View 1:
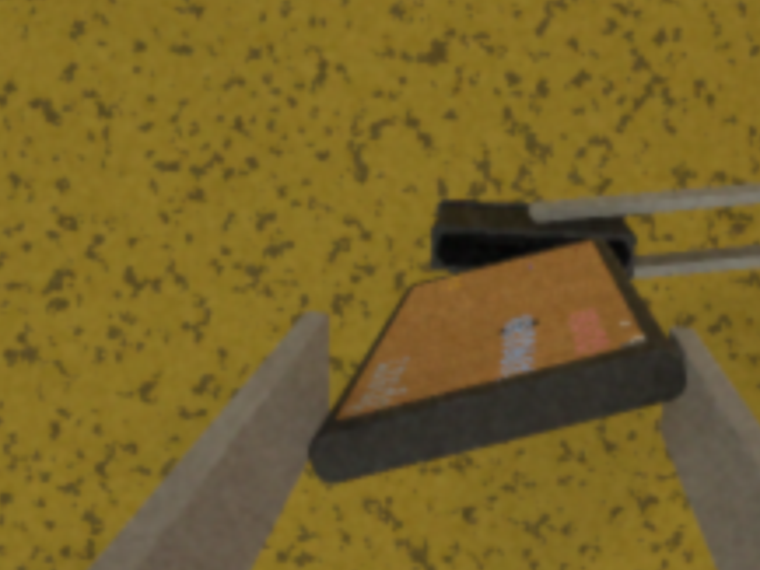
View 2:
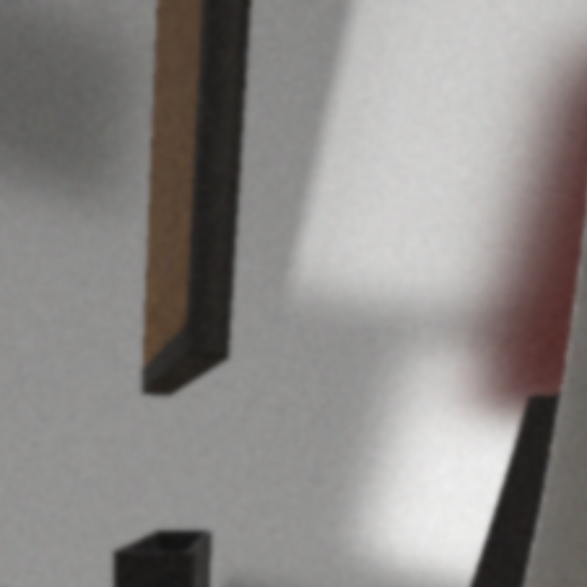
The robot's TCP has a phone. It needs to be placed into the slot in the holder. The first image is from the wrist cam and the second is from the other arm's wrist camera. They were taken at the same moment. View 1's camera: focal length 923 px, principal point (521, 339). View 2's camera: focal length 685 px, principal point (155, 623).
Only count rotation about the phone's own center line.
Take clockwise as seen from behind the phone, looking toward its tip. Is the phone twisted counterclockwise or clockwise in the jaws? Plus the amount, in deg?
counterclockwise, 17°
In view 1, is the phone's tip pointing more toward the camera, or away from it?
away
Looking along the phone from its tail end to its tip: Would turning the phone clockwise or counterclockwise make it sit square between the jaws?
clockwise
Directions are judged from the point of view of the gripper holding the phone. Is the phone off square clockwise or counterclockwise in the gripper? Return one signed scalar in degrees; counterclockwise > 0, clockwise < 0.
17
